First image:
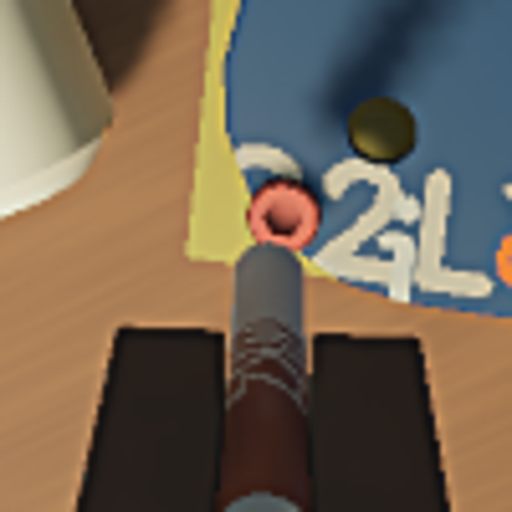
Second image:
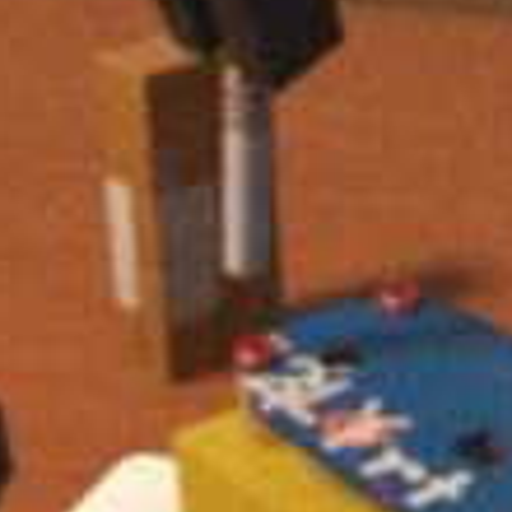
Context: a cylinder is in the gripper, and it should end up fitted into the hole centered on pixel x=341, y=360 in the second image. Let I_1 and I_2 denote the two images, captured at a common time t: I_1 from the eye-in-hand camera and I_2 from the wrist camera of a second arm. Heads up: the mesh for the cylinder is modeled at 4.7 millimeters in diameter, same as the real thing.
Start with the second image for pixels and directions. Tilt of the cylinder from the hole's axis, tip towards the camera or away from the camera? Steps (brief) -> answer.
Tip at (246, 264)
10 mm back along its center line: (247, 180)
If it were straight, that would be at (241, 178)
The difference has a component of 2.6 px towards the camera
At about 3.75 px/mm, that's 2.6 / 3.75 = 0.7 mm
Its tail end leans asin(0.7 / 10) = 4° that way, so its tip points away from the camera
Answer: away

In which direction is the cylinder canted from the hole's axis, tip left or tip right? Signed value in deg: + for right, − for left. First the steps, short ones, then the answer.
Tip at (246, 264)
10 mm back along its center line: (247, 180)
If it were straight, that would be at (241, 178)
The difference has a component of 6.2 px right
At about 9.59 px/mm, that's 6.2 / 9.59 = 0.6 mm
Its tail end leans asin(0.6 / 10) = 3° that way, so its tip points left
Answer: -3
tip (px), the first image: (269, 275)
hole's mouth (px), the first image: (382, 132)
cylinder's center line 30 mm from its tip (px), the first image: (265, 441)
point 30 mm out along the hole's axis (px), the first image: (351, 261)
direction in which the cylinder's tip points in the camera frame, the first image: [0.07, -0.17, 0.98]
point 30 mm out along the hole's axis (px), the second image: (331, 102)
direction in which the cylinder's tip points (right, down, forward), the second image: [-0.10, 0.86, 0.50]
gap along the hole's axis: 11.9 mm
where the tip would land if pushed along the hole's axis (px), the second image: (253, 362)
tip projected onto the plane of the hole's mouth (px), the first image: (286, 224)
